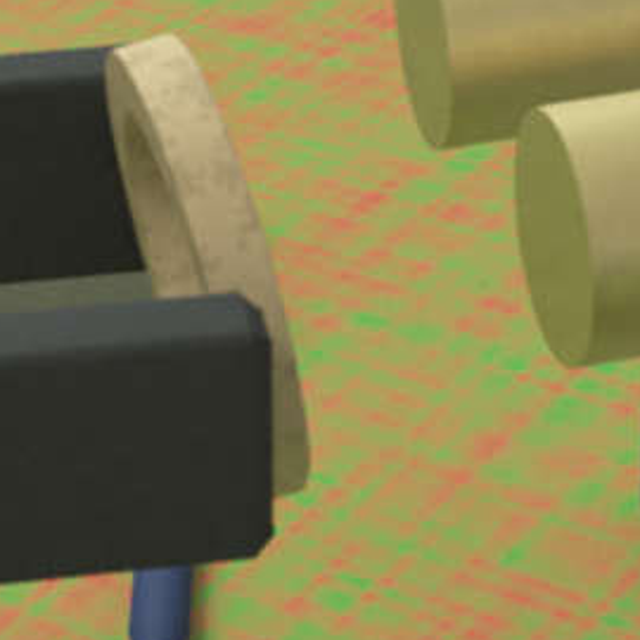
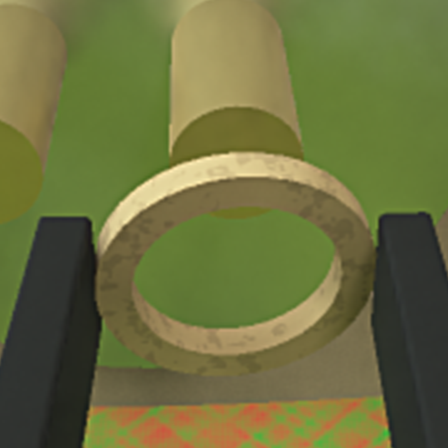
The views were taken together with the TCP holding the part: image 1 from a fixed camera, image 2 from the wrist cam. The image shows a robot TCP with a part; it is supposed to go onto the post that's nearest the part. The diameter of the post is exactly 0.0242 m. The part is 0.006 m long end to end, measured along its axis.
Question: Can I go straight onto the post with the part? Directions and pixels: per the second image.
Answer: No. Swing the part's rear end 4° to the left and 6° toward the viewer, pivoting on its leading end. Then push it straight on.
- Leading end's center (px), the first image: (234, 265)
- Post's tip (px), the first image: (551, 239)
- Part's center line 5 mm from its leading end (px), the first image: (182, 280)
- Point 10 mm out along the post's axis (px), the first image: (446, 257)
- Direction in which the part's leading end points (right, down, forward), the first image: [0.95, -0.29, 0.09]
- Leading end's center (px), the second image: (233, 260)
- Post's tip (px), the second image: (236, 164)
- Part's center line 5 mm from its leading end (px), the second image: (237, 283)
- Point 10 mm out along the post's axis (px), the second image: (239, 197)
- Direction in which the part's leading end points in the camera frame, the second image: [-0.12, -0.58, 0.81]
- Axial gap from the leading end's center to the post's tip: 2.93 cm
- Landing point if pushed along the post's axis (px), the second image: (226, 157)
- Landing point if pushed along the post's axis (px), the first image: (545, 214)
